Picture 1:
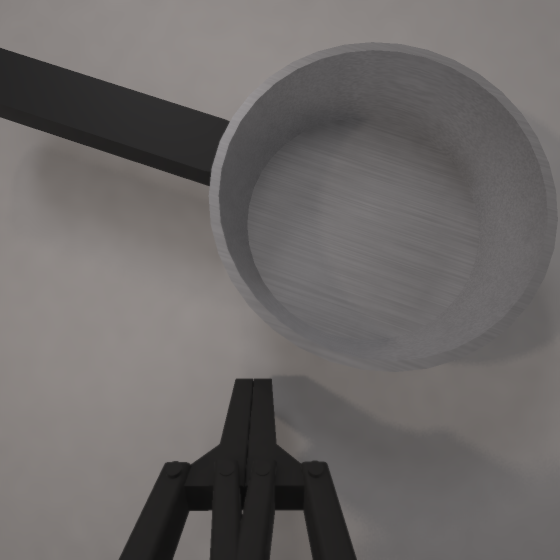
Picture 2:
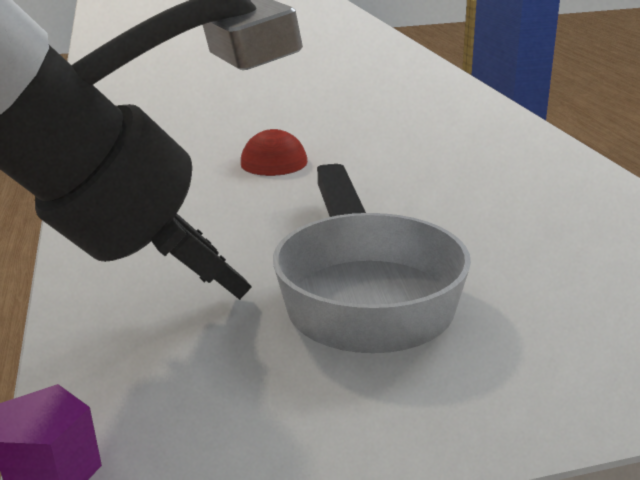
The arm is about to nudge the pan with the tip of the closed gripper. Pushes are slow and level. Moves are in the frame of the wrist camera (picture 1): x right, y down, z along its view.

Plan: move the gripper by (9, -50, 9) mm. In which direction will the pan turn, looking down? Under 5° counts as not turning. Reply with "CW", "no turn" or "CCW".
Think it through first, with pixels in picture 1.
The push goes from (254, 389) to (278, 263).
In picture 1, it goes mostly up.
The center of mass is at (345, 208). Projected to the push's height, it's at (343, 212).
The push's line passes left of the center of mass.
Pushing up, left of the center of mass, turns it clockwise.
Answer: CW
